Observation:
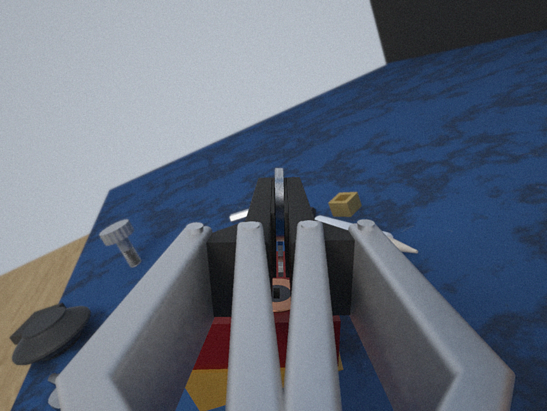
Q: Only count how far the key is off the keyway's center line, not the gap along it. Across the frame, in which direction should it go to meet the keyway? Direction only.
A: left
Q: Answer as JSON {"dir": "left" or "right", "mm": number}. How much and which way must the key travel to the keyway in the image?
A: {"dir": "left", "mm": 2.1}
